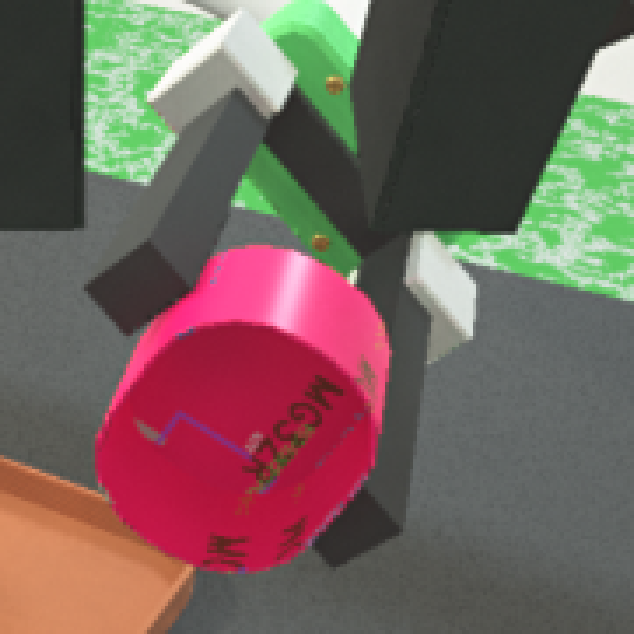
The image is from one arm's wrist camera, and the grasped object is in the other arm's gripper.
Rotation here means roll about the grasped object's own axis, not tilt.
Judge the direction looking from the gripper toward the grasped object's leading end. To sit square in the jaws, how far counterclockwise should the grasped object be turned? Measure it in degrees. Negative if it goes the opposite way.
17.8
